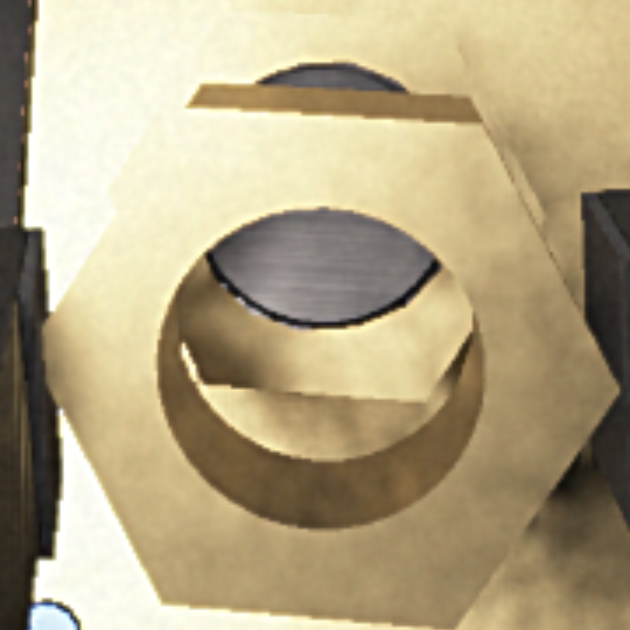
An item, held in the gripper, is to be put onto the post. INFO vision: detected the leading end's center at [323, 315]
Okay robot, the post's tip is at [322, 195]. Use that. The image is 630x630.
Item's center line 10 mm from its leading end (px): [321, 345]
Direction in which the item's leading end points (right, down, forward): [0.14, -0.07, 0.99]
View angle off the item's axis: 11.4°

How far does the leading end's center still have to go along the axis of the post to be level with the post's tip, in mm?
Can't tell exactly when looking along the axis: about 0 to 12 mm. A side view would help.
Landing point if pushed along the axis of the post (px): [323, 314]

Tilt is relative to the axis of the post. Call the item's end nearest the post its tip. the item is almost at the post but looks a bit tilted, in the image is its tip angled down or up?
its tip is angled up.

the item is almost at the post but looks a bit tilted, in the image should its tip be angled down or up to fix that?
its tip should be angled down.

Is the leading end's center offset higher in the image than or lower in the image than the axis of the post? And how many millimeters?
9 mm lower
